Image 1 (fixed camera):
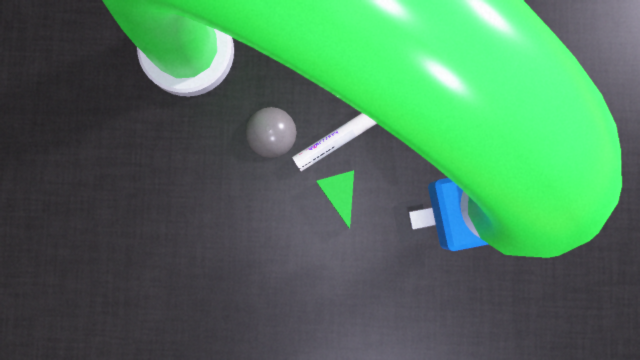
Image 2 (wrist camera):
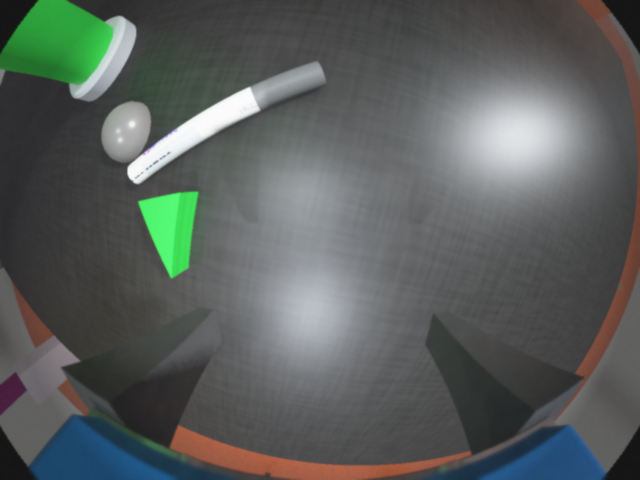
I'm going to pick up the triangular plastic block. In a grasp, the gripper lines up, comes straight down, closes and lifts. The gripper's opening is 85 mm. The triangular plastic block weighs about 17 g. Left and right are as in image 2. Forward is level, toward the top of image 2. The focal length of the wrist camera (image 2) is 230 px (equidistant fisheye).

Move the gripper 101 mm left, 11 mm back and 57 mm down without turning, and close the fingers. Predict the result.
The fingers miss it, and close on air.
